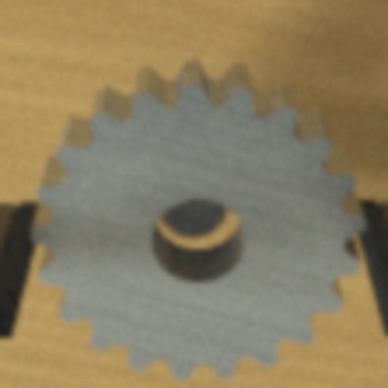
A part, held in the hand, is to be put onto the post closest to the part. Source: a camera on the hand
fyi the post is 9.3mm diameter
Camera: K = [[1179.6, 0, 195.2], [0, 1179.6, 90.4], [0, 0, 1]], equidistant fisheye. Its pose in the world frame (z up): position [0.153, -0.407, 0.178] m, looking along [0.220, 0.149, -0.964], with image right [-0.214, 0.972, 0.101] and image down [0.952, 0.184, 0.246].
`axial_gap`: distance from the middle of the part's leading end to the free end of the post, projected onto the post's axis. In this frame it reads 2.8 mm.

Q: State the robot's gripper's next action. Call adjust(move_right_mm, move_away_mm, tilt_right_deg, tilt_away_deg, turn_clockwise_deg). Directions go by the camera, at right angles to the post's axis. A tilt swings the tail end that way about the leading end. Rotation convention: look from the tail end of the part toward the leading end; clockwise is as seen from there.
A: adjust(-0.4, 0.7, 7, -4, 0)
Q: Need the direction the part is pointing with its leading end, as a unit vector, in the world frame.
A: [-0.11, 0.07, -0.99]
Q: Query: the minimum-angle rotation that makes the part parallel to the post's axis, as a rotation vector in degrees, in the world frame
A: [-4, -6, 0]
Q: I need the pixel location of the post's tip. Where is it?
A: (193, 207)
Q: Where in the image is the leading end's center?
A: (197, 208)
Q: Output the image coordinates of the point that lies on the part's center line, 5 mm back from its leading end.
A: (198, 226)
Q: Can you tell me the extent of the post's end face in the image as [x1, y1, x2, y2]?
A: [163, 178, 224, 235]
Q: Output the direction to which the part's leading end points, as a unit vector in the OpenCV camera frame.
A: [0.00, -0.34, 0.94]
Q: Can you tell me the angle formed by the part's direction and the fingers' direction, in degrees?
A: 0
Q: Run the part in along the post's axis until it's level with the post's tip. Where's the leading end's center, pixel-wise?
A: (195, 201)
